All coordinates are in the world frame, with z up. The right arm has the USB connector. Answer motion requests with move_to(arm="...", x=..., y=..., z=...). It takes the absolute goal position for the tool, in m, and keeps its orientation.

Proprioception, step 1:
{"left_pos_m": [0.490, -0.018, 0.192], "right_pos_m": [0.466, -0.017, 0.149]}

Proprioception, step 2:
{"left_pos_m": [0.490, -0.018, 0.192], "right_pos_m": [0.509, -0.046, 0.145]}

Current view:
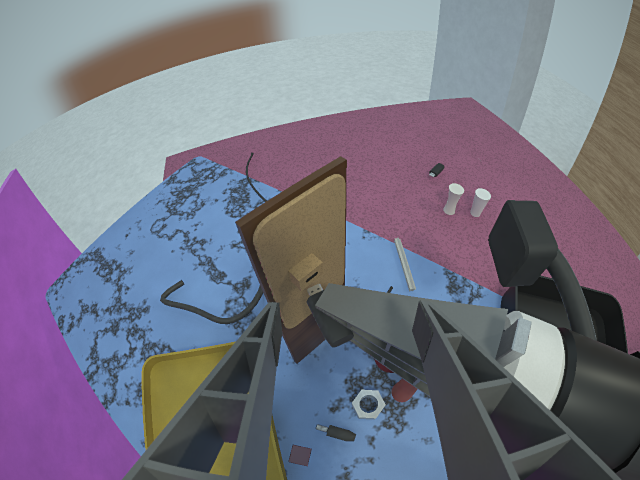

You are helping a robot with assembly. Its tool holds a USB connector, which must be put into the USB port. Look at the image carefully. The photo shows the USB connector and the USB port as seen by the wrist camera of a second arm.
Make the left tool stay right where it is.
move_to(arm="left", x=0.490, y=-0.018, z=0.192)
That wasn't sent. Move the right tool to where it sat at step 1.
move_to(arm="right", x=0.466, y=-0.017, z=0.149)
